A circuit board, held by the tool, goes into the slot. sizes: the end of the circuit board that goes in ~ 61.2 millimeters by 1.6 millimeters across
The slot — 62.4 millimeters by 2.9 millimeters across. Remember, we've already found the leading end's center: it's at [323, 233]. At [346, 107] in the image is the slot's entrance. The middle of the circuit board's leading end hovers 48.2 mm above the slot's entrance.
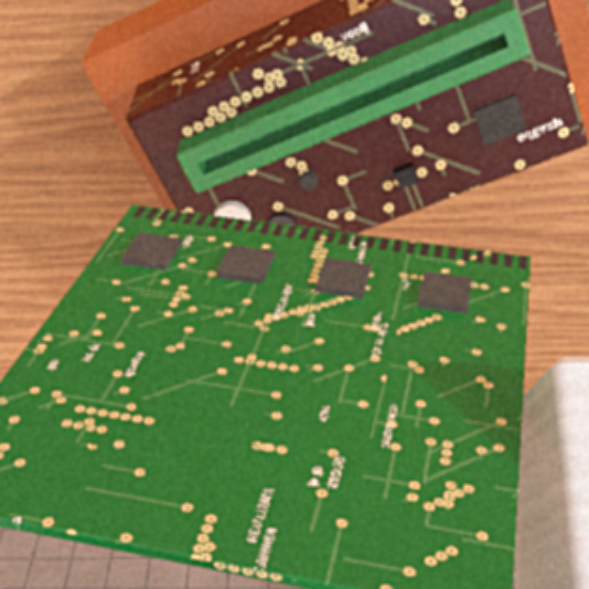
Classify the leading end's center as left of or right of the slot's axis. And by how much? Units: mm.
left, 5.6 mm
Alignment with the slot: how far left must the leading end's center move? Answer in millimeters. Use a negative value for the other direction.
-5.6
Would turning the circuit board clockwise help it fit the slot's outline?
No.
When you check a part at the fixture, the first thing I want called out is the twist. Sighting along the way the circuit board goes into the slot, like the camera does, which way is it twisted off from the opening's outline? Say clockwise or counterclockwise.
clockwise
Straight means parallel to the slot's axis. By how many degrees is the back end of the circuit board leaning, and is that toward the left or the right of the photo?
12°, toward the left.
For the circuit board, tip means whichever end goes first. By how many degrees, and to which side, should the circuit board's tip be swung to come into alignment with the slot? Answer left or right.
12 degrees, left
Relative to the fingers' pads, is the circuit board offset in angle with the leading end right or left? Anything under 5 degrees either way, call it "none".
right
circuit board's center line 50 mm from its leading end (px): [239, 445]
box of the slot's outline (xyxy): [196, 32, 509, 175]
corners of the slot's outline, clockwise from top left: [196, 163], [504, 32], [509, 47], [203, 175]
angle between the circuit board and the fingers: 37 degrees
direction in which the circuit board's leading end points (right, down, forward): [0.25, -0.59, 0.77]
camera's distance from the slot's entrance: 19.5 cm
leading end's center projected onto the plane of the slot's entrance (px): [316, 109]
